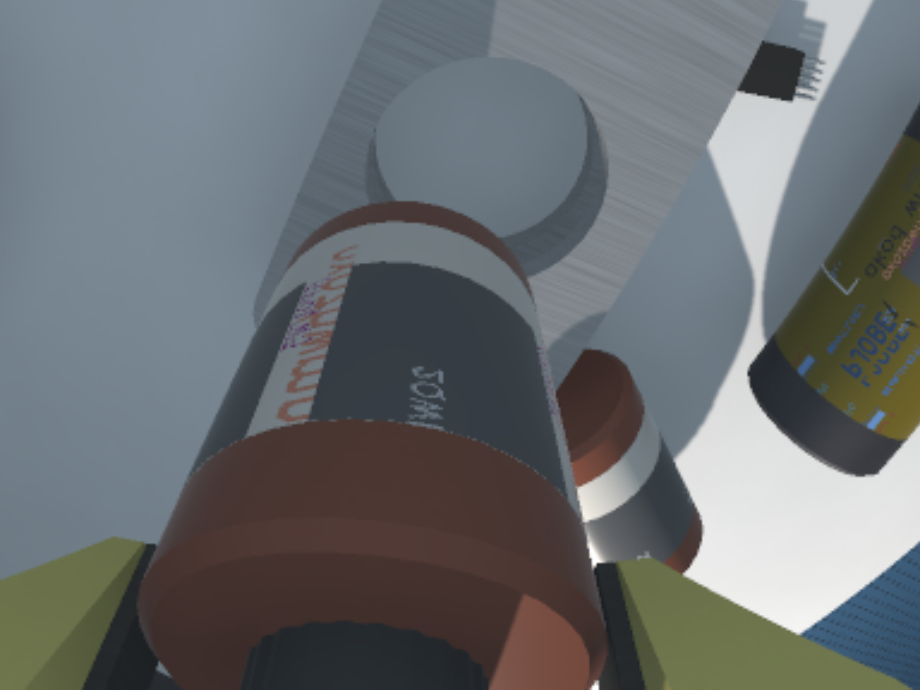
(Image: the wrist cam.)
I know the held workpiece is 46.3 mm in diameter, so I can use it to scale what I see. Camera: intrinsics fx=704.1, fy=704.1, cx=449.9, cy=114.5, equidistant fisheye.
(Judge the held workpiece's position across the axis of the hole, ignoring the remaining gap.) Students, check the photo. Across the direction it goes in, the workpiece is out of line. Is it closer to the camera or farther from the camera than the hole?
Farther
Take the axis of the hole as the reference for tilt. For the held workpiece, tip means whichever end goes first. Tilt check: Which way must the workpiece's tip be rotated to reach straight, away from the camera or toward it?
The tip must be rotated 2.1° toward the camera.
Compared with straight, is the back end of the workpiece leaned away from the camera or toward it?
Toward the camera
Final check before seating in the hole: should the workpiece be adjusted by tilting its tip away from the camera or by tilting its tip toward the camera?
It should be adjusted by tilting its tip 2.1° toward the camera.
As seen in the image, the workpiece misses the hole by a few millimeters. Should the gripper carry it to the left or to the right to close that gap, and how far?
To the right, 16.8 mm
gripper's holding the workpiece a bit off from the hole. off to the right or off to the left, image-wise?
to the left
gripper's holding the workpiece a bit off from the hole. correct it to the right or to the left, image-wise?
to the right
